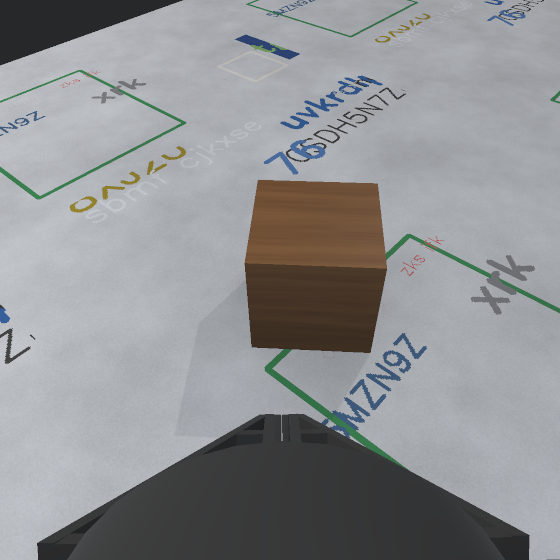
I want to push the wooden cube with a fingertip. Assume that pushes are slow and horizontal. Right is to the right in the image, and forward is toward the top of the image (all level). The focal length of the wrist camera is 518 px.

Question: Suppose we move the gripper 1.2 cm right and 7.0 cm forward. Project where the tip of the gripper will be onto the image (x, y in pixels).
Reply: [313, 261]

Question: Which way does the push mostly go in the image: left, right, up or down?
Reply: up

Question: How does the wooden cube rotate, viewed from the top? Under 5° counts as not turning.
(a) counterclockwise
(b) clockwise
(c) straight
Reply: c

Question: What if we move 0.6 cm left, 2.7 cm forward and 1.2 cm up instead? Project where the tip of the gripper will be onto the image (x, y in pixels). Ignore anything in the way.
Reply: [262, 334]

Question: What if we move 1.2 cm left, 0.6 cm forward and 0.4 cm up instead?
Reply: [237, 412]
